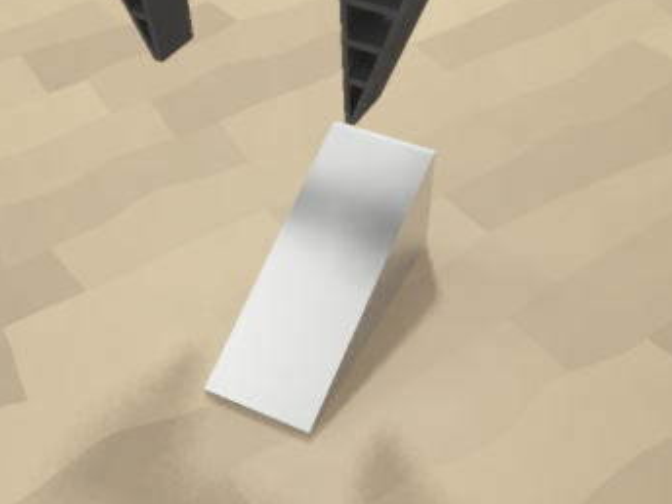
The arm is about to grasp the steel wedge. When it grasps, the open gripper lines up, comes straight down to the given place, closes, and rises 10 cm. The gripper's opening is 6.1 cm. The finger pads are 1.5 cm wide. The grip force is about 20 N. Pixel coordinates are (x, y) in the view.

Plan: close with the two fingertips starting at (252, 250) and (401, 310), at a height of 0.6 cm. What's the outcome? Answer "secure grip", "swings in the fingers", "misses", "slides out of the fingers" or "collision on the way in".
secure grip
